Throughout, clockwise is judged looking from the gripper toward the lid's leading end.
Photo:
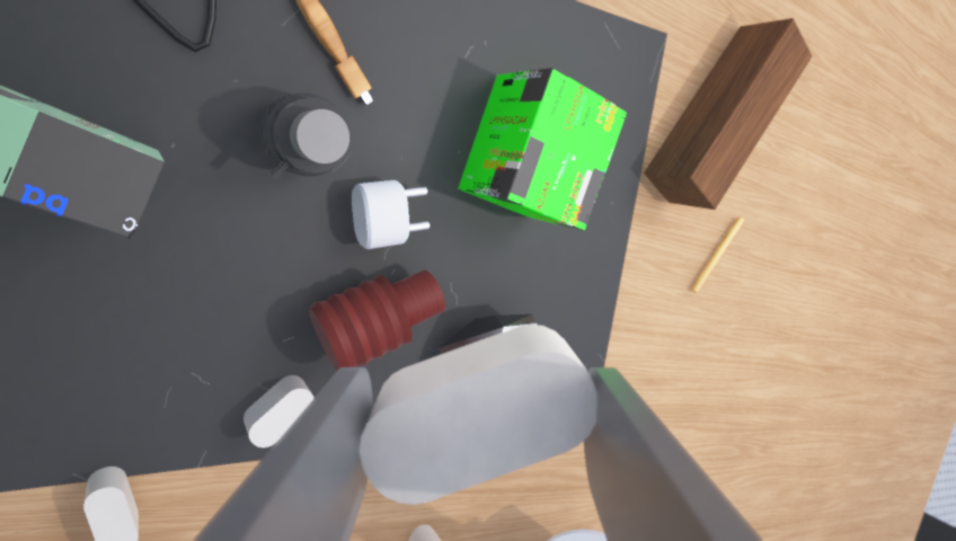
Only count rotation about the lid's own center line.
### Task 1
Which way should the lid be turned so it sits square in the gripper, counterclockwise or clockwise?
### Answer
Clockwise

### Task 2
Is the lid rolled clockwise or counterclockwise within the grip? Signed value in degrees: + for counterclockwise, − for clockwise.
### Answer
20
